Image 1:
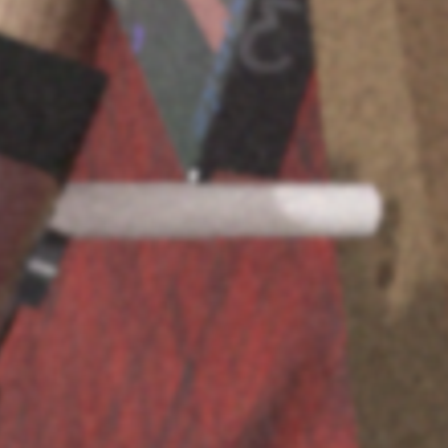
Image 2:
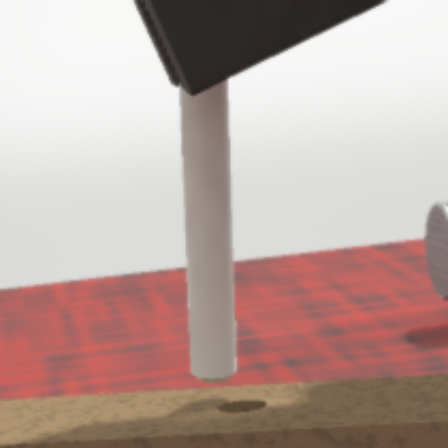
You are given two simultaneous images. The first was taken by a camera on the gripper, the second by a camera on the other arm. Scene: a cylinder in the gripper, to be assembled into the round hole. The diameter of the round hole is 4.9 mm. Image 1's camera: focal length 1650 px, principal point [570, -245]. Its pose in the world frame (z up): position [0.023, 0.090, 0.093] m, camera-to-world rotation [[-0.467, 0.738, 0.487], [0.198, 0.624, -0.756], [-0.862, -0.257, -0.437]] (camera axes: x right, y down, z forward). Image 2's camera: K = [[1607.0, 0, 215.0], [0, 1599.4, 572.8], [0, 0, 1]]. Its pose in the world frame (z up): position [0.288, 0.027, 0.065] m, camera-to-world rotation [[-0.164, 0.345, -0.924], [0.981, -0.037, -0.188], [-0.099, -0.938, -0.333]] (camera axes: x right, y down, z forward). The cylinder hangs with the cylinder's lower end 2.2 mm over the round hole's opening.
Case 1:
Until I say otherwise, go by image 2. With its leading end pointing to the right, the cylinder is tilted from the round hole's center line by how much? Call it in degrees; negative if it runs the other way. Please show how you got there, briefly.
Leading end at [214, 377]
20 mm back along its center line: [206, 173]
If it were straight, that would be at [192, 170]
The difference has a component of 13.5 px to the right
At about 10.73 px/mm, that's 13.5 / 10.73 = 1.3 mm
Its rear end leans asin(1.3 / 20) = 4° that way, so its leading end points to the left
Answer: -4
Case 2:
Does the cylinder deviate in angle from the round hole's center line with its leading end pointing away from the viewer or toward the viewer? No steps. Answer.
Away
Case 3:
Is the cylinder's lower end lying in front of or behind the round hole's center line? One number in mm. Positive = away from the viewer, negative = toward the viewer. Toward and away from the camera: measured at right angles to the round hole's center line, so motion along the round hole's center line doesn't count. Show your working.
Image 2: leading end at [214, 377], round hole at [242, 406]
Image 1: leading end at [376, 210], round hole at [387, 264]
Let g be the gap along the axis, d the offset away from image 2's camera, and s the offset to the right in image 2
s ≈ -2.5 mm
In image 2 it looks 3.1 mm out along the axis: 0.97 g + 0.24 d = 3.1
In image 1 it looks -4.6 mm across the axis (down is positive): -0.74 d + 0.67 s = -4.6
Solving: g = 2.2 mm, d = 4.0 mm
Answer: 4.0
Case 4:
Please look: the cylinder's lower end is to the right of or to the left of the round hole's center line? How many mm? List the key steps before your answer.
Leading end at [214, 377], round hole at [242, 406]
Gap along the axis ≈ 2.2 mm
Pushed straight in, it lands at [216, 399]
Its miss has a component of 25.2 px to the left
Scale that way ≈ 10.27 px/mm
Offset = 25.2 / 10.27 = 2.5 mm
Answer: Left, 2.5 mm
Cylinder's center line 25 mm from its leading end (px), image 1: [100, 210]
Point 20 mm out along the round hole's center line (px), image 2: [221, 195]
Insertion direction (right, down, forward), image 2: [0.10, 0.94, 0.33]
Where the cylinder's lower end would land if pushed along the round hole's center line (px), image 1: [398, 213]
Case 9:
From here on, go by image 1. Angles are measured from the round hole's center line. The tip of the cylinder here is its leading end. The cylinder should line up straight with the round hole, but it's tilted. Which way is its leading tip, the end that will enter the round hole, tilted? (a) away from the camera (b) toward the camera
b
